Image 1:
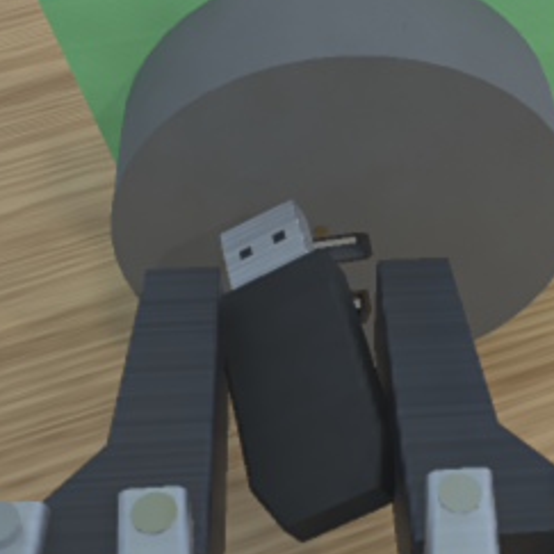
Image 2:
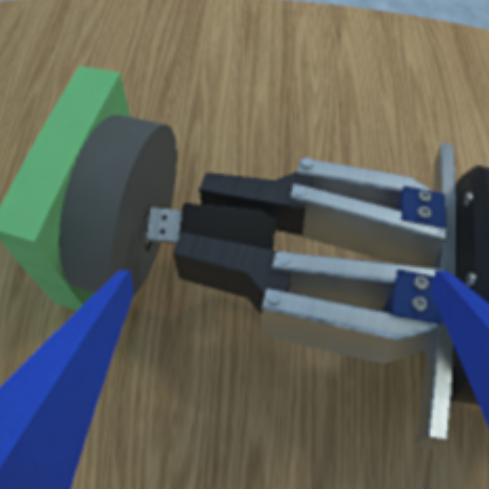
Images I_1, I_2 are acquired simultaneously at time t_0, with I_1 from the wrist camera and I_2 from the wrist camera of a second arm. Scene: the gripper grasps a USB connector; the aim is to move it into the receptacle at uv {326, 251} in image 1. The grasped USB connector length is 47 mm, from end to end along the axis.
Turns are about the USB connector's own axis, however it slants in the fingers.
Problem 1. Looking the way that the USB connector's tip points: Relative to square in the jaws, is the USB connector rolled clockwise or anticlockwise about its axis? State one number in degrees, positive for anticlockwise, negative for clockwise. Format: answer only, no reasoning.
24

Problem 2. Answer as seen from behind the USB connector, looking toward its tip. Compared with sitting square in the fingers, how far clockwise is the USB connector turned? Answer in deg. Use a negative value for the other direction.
-24

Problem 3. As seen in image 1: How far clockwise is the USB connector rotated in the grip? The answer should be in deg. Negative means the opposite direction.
-24

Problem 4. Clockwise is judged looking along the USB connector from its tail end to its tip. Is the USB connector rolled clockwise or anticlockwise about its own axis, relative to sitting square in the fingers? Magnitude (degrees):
24° anticlockwise
